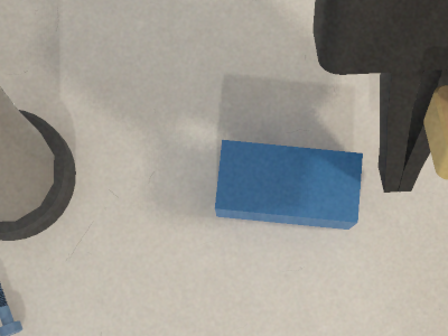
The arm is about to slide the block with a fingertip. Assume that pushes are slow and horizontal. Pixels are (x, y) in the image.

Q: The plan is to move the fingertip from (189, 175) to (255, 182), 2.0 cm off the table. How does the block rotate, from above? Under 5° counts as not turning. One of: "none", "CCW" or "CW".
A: none
